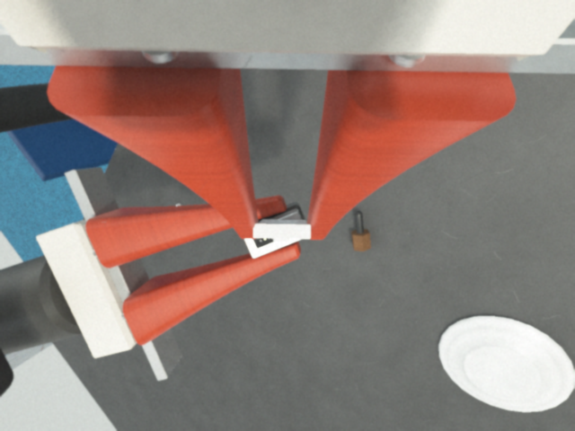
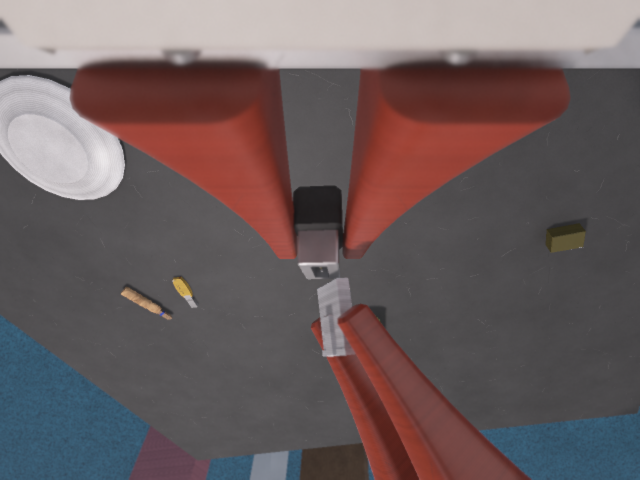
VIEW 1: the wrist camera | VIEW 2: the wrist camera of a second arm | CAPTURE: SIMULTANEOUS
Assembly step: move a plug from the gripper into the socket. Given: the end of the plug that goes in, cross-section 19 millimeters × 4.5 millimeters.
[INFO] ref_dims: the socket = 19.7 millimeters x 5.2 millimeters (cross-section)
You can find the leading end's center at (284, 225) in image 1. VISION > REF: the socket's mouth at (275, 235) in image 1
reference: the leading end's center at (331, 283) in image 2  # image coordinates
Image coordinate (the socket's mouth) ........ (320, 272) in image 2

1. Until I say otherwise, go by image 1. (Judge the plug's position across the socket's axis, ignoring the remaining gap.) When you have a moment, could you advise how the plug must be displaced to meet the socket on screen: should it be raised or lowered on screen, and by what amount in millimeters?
Lowered, 5.2 mm
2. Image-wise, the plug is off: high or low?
High
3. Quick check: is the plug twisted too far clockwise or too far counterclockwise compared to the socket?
clockwise
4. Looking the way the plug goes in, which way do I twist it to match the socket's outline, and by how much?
Counterclockwise, 23.1°
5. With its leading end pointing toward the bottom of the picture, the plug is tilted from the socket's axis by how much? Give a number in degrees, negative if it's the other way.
5.4
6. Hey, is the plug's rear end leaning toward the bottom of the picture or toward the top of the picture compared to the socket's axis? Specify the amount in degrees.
Up, 5.4°
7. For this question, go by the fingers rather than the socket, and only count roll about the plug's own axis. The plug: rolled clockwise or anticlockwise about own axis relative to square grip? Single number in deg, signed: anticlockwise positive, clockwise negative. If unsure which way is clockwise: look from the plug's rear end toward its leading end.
-0.1
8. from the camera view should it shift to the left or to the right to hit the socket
to the left
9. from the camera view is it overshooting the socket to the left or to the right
to the right
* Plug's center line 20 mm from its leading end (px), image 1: (282, 230)
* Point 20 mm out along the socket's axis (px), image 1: (274, 247)
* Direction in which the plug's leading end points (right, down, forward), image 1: [0.03, -0.07, 1.00]
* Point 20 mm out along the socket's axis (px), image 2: (321, 334)
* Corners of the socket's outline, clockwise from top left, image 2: (310, 266), (327, 266), (329, 277), (315, 277)
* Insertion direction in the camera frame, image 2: [-0.01, -0.96, 0.27]
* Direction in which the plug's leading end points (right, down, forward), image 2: [-0.11, -0.95, 0.28]
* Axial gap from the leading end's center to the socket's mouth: 2.8 mm
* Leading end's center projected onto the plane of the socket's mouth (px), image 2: (331, 275)
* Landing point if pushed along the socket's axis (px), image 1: (284, 223)
